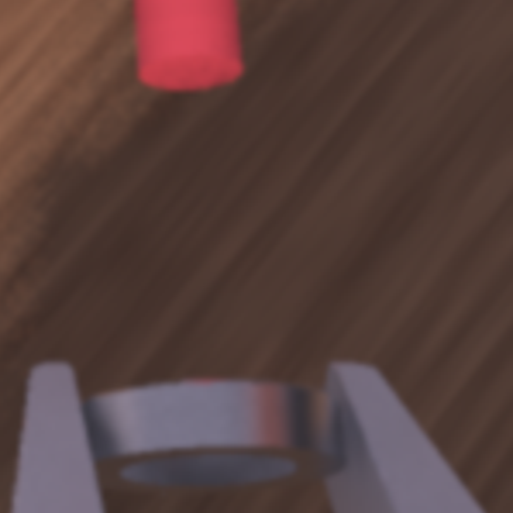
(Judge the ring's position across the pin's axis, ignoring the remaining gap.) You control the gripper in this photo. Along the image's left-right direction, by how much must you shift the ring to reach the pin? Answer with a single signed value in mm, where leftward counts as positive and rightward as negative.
-1.1 mm

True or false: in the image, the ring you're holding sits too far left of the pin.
True
